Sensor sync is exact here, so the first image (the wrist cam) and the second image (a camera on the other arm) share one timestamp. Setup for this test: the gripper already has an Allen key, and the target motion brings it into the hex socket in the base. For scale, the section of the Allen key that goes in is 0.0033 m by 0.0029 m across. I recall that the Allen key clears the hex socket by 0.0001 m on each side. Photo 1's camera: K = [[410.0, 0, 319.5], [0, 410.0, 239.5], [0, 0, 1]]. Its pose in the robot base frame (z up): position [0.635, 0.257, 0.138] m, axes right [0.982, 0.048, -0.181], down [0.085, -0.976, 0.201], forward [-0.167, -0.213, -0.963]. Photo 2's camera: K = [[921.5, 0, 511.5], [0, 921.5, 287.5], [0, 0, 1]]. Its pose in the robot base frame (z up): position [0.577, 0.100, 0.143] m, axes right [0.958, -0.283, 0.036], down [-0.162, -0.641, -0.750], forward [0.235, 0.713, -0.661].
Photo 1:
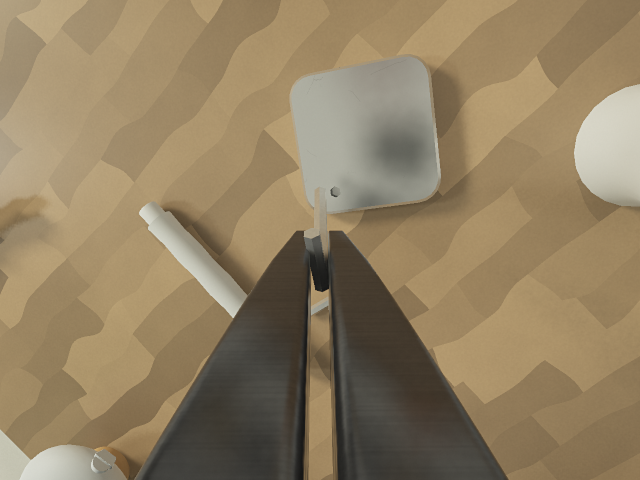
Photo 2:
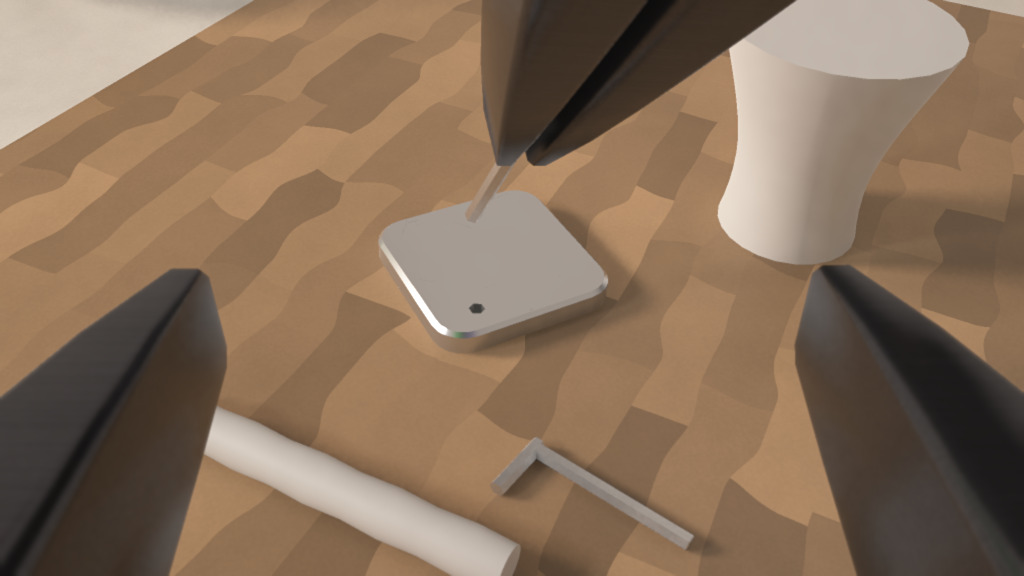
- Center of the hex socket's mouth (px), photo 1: (335, 191)
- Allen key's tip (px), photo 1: (320, 191)
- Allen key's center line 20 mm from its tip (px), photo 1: (320, 236)
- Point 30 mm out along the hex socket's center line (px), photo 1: (318, 202)
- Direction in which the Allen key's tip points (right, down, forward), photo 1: [0.00, -0.61, 0.79]
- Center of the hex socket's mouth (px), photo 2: (477, 308)
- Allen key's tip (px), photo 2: (472, 216)
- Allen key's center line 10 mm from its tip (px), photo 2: (487, 191)
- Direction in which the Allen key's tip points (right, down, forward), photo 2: [-0.33, 0.42, 0.85]
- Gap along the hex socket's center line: 23.8 mm
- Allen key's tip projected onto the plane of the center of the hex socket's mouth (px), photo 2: (471, 302)
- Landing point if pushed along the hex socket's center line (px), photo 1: (333, 185)

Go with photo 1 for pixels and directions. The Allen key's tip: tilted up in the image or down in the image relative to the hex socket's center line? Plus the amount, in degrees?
26 degrees up

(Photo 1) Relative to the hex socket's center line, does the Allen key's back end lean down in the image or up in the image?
Down

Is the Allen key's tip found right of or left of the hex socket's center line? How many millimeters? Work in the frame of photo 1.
0.6 mm left

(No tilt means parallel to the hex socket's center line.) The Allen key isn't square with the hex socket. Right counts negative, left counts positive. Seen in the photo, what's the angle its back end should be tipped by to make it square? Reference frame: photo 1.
10°

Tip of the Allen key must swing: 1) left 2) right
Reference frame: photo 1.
2

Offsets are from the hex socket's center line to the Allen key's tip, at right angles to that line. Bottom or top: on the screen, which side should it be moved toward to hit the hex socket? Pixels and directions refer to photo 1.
bottom

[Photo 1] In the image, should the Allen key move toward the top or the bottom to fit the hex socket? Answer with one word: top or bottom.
bottom
